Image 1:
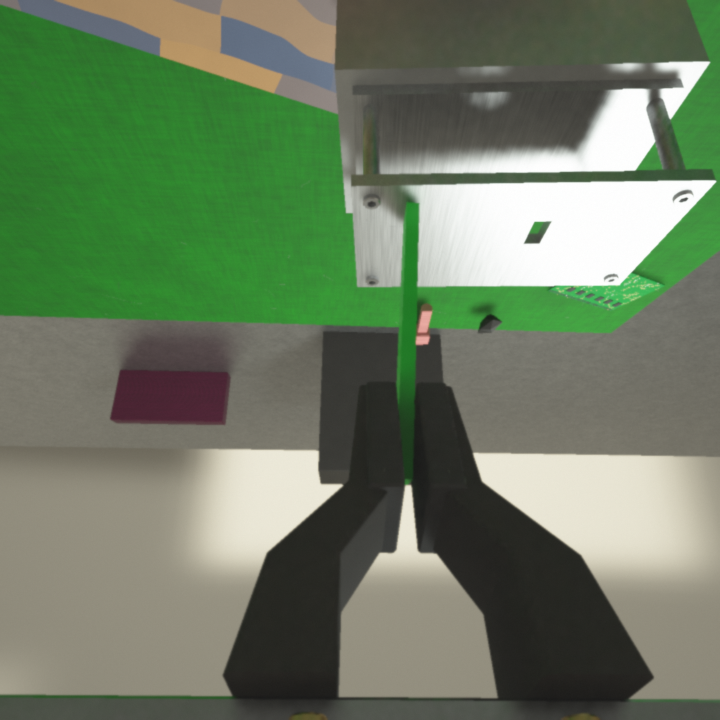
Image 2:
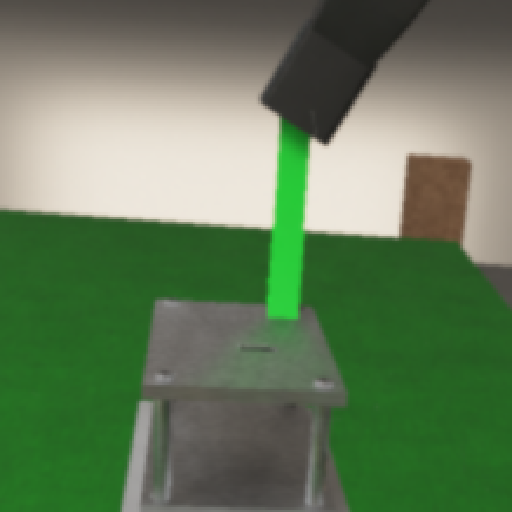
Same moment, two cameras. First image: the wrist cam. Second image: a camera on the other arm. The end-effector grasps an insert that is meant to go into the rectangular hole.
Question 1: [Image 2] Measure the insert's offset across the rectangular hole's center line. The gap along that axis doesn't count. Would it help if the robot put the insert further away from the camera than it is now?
No
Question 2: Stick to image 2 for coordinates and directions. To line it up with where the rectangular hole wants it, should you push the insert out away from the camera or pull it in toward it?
Pull in
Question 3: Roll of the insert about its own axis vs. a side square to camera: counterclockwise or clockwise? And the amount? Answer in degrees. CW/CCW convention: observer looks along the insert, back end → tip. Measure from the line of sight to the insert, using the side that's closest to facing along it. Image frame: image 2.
Unclear from this view: probably between 3° clockwise and 34° counterclockwise. I'd look again from closer, or from another side.
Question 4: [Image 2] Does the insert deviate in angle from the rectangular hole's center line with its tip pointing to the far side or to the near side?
near side
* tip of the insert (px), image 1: (411, 214)
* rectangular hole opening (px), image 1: (537, 233)
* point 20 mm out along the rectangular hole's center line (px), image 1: (546, 290)
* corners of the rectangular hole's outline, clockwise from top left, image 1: (534, 221), (551, 221), (539, 243), (523, 244)
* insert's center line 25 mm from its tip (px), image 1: (408, 289)
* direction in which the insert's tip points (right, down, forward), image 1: [0.07, -0.93, 0.37]
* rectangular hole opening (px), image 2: (257, 348)
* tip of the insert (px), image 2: (282, 316)
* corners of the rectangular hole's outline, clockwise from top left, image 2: (238, 345), (276, 346), (277, 351), (238, 349)
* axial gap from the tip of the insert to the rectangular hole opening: 0 mm
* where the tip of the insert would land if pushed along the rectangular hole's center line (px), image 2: (282, 317)
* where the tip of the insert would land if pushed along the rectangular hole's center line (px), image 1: (411, 213)
